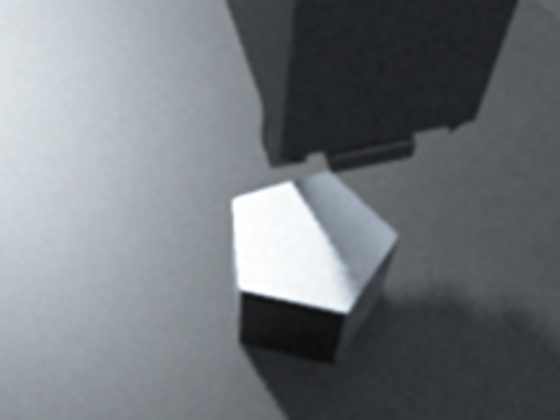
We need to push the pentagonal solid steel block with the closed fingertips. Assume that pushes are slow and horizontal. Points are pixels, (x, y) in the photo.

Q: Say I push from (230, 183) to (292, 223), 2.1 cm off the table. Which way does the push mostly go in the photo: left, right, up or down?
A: right

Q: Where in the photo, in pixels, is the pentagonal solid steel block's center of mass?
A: (305, 270)

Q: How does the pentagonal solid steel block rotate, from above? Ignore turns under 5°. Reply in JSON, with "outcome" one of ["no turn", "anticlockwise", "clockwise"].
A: {"outcome": "clockwise"}
